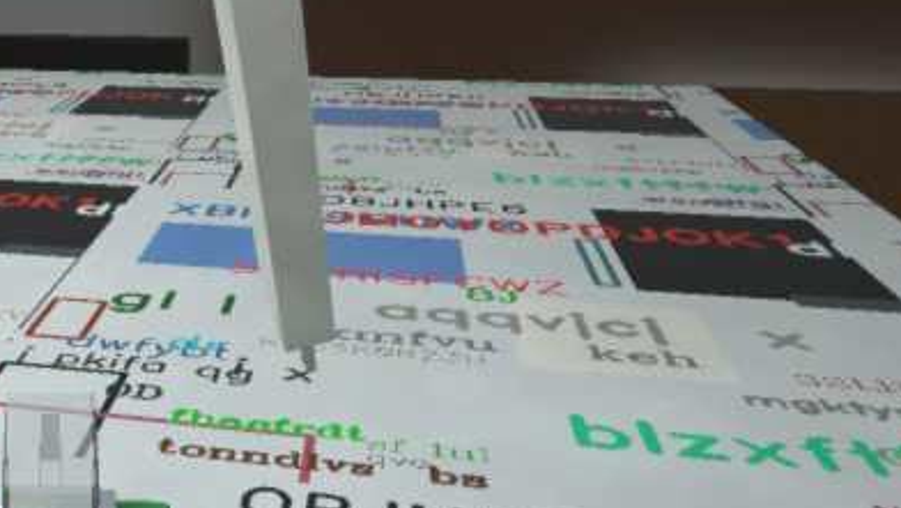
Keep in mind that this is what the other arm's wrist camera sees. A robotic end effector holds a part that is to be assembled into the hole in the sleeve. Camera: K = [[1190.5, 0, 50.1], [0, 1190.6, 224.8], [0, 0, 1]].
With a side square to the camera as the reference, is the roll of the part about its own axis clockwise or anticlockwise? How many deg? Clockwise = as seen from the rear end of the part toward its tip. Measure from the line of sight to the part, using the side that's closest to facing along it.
Anticlockwise, 10 degrees
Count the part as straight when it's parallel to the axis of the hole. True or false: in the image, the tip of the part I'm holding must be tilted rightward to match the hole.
False
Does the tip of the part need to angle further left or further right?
Further left
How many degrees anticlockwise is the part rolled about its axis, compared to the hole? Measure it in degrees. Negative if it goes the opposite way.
7
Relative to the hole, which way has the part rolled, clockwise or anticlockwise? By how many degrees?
Anticlockwise, 7 degrees
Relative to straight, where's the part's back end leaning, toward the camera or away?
It's leaning toward the camera.
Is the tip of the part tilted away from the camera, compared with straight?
Yes
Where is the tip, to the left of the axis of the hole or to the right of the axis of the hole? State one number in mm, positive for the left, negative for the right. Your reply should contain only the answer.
-18
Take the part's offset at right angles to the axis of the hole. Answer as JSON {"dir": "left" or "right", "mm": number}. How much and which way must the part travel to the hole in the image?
{"dir": "left", "mm": 18}
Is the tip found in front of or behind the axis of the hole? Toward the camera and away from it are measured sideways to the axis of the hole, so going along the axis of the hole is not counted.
Behind
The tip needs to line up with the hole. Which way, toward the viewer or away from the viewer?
Toward
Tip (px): (303, 350)
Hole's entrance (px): (50, 437)
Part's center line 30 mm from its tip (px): (263, 59)
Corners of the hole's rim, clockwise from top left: (41, 414), (60, 414), (60, 461), (40, 461)
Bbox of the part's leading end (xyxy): [290, 328, 317, 373]
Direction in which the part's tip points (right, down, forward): [0.23, 0.65, 0.72]
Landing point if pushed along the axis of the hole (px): (300, 372)
